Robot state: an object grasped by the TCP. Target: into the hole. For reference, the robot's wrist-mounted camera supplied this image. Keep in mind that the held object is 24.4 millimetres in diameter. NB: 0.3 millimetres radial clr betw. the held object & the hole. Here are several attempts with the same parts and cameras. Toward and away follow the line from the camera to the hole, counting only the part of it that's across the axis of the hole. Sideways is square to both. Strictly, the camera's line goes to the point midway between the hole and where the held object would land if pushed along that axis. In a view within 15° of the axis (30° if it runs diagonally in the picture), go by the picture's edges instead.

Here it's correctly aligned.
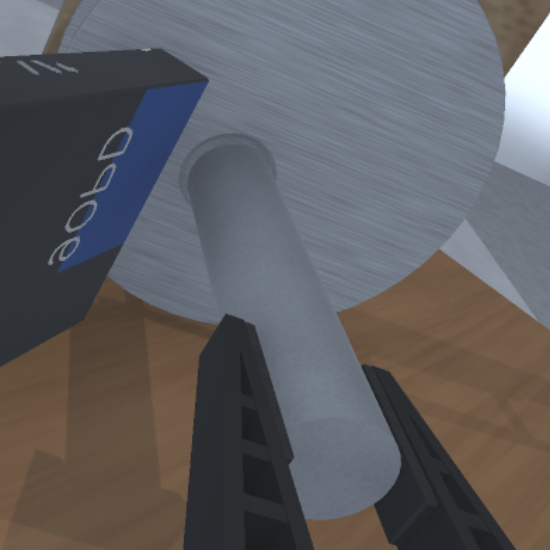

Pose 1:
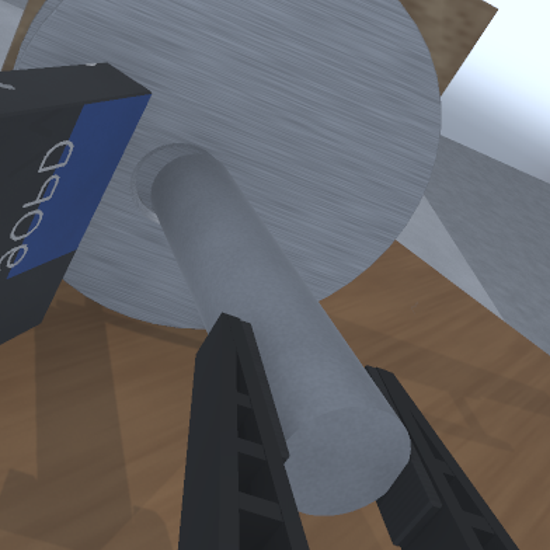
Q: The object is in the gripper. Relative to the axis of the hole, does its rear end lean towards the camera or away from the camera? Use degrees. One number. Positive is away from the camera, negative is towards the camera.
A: -1
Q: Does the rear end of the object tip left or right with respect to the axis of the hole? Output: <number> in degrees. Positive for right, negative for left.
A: 8
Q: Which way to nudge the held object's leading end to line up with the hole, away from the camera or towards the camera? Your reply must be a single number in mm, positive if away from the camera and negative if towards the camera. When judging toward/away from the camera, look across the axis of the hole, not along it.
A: 2.5

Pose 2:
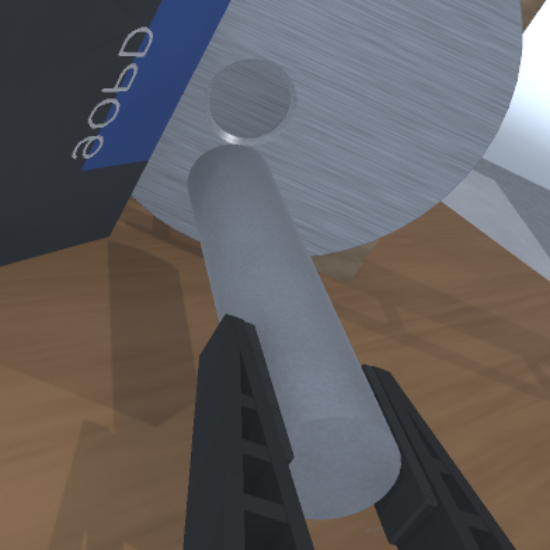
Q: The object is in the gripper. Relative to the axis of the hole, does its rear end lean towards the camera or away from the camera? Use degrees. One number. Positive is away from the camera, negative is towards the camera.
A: 4
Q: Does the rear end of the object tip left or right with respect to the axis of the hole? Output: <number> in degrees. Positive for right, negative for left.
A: 5
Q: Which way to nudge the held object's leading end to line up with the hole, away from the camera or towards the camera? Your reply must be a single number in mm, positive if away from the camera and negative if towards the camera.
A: -13.2

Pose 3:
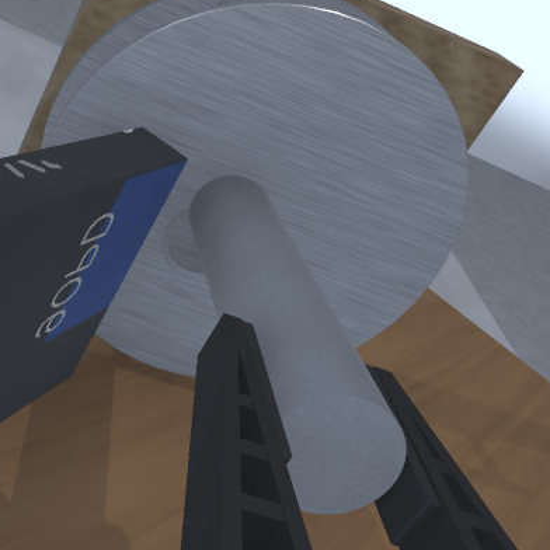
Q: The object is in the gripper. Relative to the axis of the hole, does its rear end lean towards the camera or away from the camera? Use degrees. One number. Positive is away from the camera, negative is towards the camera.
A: -7
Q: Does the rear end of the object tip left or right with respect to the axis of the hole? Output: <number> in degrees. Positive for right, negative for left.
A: 2
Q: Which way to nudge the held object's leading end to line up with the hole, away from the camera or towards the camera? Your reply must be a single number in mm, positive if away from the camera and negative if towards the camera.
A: 11.9

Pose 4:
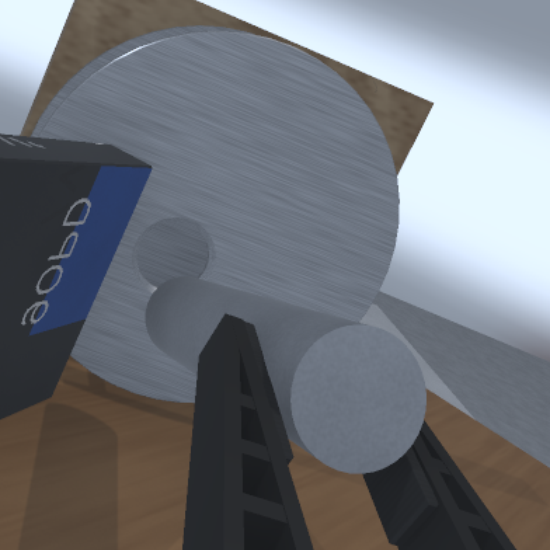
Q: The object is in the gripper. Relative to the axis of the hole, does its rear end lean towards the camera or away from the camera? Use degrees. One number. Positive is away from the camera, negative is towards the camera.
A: -14
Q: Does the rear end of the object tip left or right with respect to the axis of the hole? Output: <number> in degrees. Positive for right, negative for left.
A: 12
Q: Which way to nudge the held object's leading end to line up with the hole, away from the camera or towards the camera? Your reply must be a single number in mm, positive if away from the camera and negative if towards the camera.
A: -4.8

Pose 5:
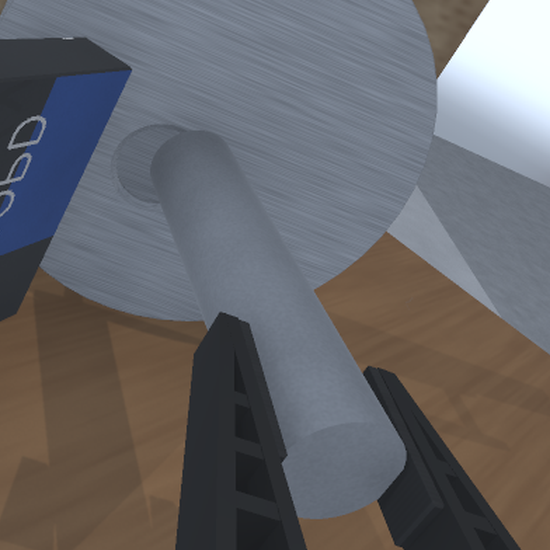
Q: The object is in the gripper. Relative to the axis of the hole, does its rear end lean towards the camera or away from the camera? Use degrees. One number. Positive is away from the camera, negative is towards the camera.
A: 5
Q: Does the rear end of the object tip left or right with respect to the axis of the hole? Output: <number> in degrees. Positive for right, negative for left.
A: 6

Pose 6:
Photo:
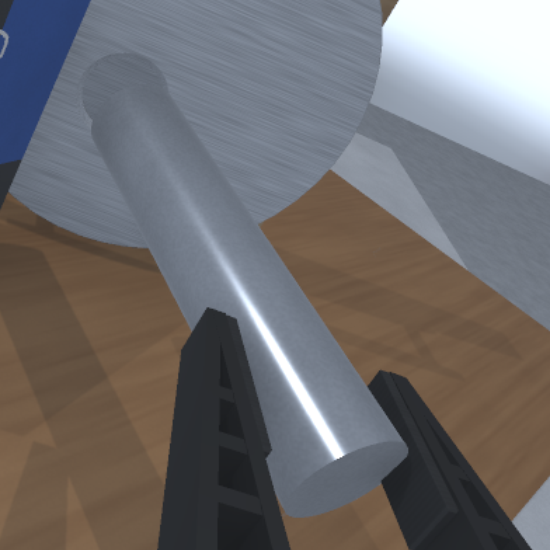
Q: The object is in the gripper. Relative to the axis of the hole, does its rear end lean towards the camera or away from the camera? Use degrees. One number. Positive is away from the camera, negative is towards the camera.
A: 19
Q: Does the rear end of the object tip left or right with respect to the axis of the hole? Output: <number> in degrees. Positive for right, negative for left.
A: 17
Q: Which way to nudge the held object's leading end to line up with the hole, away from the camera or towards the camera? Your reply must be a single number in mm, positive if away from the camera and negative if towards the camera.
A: 4.9

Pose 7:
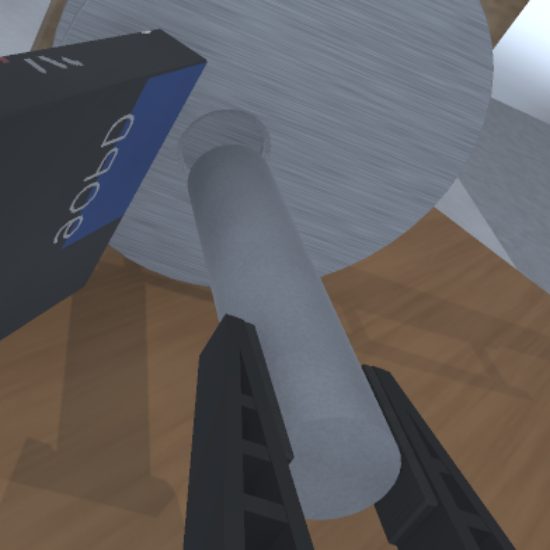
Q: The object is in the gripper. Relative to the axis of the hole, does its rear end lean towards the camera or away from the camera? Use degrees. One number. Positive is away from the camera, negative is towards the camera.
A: -5
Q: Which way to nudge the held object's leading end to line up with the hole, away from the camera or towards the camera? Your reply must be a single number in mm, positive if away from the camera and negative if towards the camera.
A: -2.3
